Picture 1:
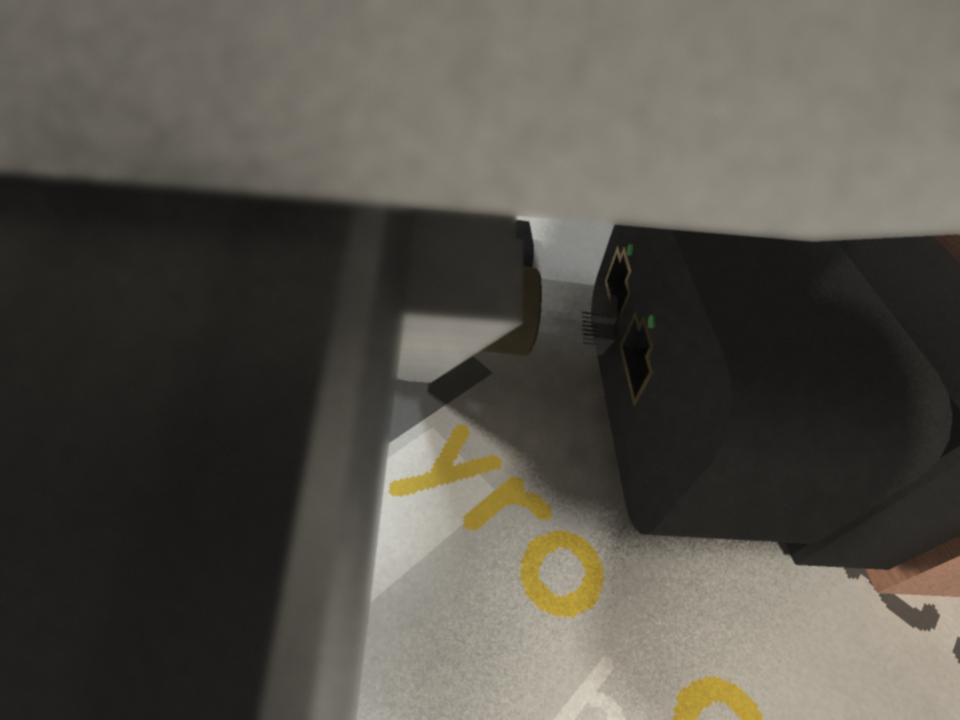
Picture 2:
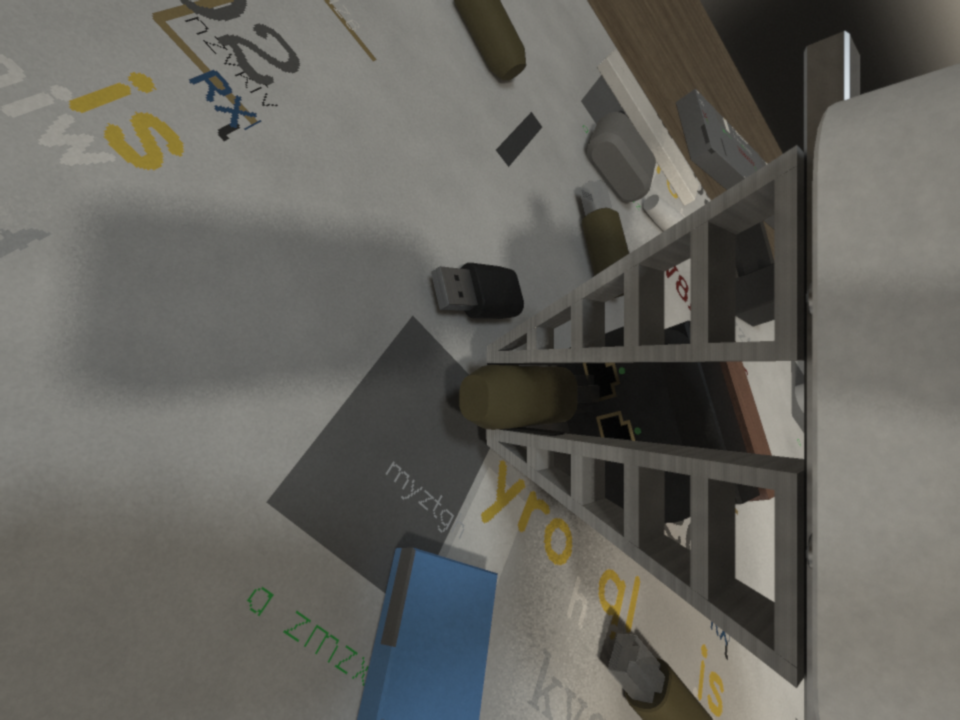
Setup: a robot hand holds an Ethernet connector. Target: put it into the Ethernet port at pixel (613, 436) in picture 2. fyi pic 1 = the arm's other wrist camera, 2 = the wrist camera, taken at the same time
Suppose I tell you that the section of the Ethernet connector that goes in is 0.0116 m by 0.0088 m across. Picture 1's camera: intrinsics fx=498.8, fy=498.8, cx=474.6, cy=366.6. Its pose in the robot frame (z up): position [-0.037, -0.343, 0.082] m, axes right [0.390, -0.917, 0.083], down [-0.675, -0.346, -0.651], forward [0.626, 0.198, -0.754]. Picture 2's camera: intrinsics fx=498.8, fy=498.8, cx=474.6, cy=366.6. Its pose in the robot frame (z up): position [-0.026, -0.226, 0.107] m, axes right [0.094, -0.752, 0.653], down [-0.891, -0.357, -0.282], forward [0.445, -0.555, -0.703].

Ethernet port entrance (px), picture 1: (635, 358)
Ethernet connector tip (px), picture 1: (607, 321)
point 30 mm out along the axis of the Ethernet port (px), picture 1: (455, 345)
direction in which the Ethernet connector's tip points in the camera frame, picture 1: [0.99, 0.11, 0.09]
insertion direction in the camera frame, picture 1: [1.00, 0.07, 0.05]
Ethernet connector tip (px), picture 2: (584, 393)
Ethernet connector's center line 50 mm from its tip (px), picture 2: (476, 397)
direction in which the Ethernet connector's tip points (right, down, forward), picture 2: [0.69, 0.01, 0.72]
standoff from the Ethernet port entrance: 0.5 mm
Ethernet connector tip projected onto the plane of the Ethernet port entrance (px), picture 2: (585, 393)
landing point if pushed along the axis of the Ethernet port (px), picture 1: (610, 321)

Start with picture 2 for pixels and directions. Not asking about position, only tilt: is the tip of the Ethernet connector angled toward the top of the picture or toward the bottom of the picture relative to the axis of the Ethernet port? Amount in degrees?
0 deg

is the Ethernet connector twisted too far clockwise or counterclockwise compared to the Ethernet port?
clockwise

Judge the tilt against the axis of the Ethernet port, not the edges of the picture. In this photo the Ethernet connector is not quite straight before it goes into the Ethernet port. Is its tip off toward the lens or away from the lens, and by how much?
Away from the lens, 3°

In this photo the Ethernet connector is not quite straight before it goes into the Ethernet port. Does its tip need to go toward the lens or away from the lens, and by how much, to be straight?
Toward the lens, 3°

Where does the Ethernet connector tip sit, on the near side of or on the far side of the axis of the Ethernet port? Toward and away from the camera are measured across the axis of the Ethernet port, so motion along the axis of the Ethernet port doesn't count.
far side

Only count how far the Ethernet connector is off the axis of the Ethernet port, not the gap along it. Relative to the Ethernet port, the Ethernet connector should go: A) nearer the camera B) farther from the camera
A

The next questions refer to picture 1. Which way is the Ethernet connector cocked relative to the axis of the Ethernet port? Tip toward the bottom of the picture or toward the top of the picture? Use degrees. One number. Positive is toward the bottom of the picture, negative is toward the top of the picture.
2

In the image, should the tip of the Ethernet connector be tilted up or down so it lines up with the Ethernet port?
up
